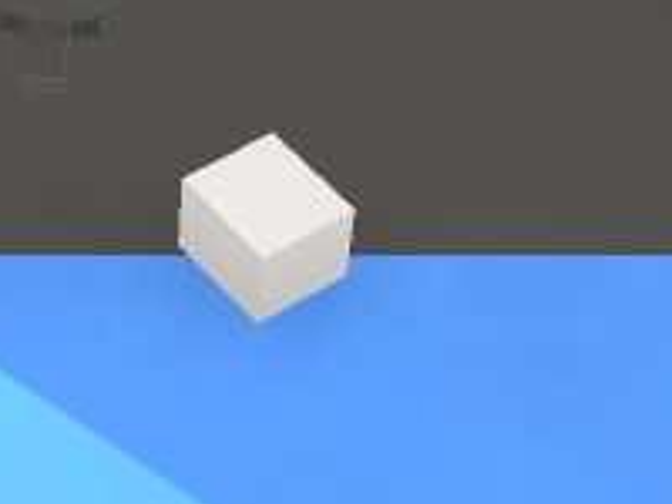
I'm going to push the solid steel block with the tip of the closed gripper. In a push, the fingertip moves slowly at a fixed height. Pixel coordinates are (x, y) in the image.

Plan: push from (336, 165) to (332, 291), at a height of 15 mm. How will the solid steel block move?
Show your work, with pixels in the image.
In the image, it goes mostly down.
The center of mass is at (264, 227).
The push's line passes right of the center of mass.
Pushing down, right of the center of mass, turns it clockwise.
Answer: It slides, and turns clockwise by about 30° (seen from above).
